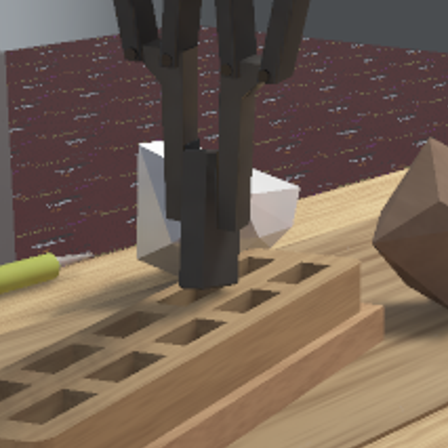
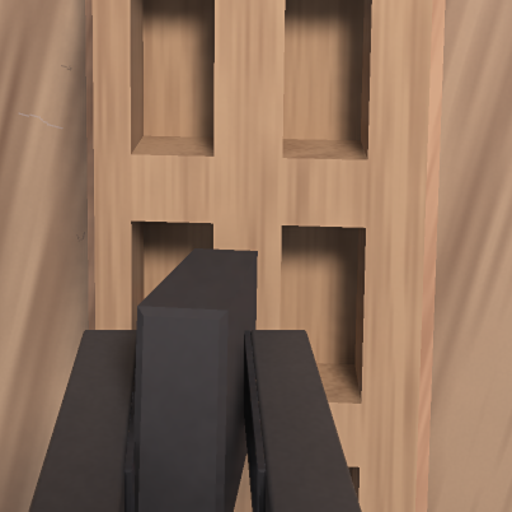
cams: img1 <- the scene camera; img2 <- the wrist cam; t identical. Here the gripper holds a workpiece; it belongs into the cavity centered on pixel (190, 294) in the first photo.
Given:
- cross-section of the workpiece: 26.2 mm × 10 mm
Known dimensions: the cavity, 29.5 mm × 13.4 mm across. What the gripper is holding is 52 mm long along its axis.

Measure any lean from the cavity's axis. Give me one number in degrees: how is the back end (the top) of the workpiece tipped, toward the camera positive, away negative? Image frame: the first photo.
-11°

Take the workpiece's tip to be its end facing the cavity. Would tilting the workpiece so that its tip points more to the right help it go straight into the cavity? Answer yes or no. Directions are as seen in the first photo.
yes

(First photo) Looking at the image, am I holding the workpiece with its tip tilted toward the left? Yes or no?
Yes

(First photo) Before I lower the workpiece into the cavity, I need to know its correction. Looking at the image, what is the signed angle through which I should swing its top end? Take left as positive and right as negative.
4°

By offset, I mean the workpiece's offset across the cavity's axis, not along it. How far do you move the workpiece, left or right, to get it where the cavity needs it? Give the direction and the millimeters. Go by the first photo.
6.8 mm left

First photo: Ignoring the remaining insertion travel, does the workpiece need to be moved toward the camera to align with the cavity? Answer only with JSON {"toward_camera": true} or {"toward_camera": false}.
{"toward_camera": false}

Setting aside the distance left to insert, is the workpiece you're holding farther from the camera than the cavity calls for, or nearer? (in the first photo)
Nearer
